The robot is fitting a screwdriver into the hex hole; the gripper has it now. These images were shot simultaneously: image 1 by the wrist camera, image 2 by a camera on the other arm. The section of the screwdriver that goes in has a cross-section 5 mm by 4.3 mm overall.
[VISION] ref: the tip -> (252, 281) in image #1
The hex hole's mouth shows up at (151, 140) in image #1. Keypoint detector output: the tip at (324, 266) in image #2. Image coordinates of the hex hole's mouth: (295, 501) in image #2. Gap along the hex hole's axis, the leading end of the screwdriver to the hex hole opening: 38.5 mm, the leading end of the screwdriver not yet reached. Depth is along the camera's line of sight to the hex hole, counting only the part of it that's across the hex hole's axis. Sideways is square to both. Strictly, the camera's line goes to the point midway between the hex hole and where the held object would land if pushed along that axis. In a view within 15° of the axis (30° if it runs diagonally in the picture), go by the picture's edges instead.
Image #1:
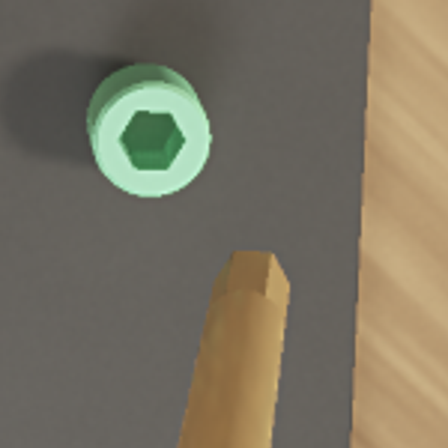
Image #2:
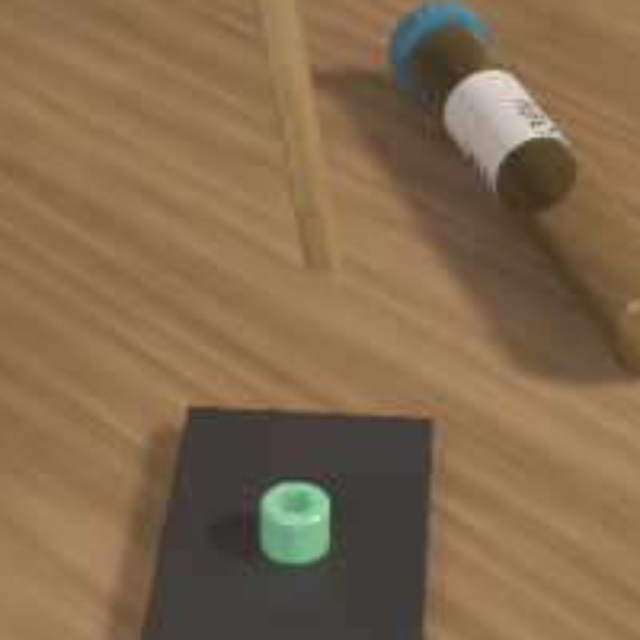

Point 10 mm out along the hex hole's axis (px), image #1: (163, 172)
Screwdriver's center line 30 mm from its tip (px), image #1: (225, 438)
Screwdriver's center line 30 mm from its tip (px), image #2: (286, 62)
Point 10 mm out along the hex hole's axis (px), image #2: (296, 443)
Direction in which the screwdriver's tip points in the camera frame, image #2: [0.13, 0.87, 0.48]
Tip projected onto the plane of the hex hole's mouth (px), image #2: (318, 502)
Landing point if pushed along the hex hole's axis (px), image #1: (191, 139)
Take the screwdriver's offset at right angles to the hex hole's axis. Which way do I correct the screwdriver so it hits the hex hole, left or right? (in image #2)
left
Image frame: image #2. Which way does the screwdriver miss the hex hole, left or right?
right
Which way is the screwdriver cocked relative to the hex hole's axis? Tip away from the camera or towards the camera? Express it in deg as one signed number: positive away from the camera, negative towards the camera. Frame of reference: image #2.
-1
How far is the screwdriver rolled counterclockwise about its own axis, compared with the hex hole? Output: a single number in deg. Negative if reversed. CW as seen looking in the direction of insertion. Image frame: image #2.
0
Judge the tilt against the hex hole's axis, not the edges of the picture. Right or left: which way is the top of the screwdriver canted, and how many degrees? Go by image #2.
Left, 10 degrees
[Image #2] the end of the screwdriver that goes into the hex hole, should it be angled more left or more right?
left
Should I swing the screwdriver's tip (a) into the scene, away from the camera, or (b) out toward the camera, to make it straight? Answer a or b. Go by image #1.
b
